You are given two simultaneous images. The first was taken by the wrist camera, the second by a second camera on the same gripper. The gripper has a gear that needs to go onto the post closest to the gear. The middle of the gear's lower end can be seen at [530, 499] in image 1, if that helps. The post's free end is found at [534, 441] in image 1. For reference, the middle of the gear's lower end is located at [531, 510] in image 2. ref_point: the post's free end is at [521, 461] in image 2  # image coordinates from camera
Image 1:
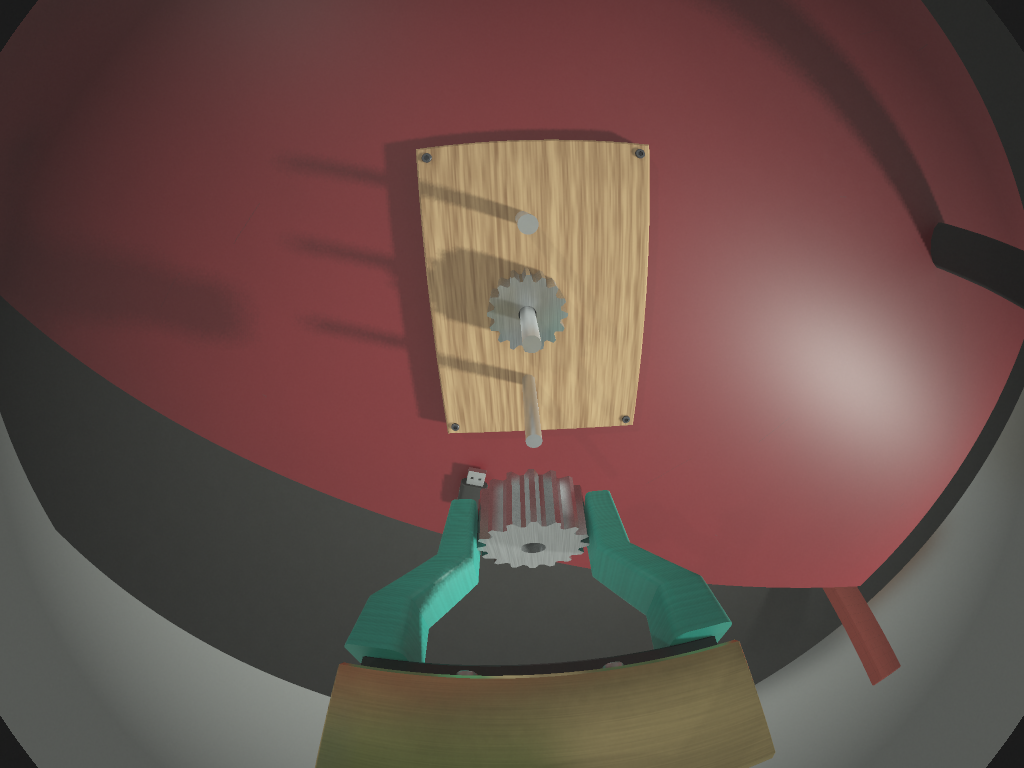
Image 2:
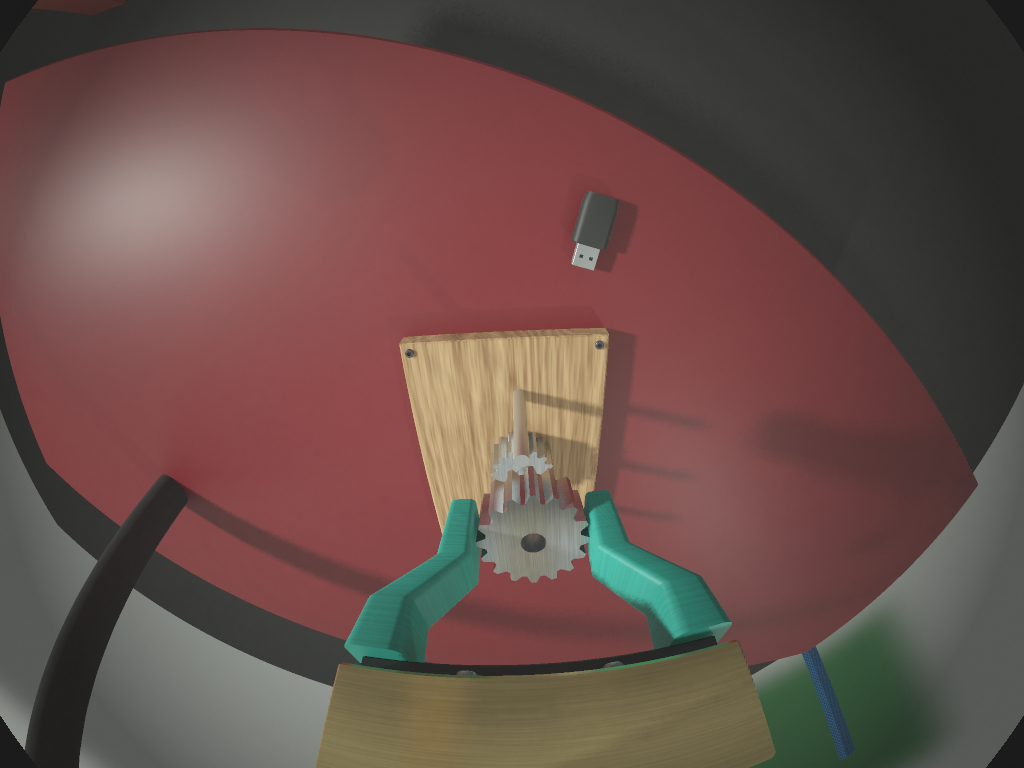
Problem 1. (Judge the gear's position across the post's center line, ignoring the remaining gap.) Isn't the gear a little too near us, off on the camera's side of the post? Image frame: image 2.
Yes
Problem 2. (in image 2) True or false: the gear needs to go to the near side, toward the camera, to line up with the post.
False
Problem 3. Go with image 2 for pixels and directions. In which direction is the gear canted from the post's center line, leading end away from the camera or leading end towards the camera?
Away
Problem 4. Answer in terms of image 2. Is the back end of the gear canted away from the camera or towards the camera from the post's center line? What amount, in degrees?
Towards, 14°
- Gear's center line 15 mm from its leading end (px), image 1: [532, 535]
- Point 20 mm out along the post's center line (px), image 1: [536, 471]
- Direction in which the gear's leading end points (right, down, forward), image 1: [-0.01, -0.65, 0.76]
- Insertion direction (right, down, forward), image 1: [0.00, -0.46, 0.89]
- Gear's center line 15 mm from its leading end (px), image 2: [532, 534]
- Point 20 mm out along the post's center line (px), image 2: [523, 493]
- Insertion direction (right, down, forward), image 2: [0.00, -0.48, 0.88]
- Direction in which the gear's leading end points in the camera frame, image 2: [0.00, -0.26, 0.96]
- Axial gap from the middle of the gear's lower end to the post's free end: 32.3 mm
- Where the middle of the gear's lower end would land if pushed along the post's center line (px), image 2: [527, 455]
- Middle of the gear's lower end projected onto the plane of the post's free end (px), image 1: [527, 446]
